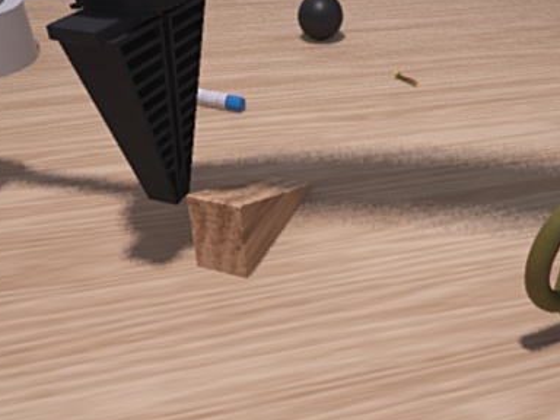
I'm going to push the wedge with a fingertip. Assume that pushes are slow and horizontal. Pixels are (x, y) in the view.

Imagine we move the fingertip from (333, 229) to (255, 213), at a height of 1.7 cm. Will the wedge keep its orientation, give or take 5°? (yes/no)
yes
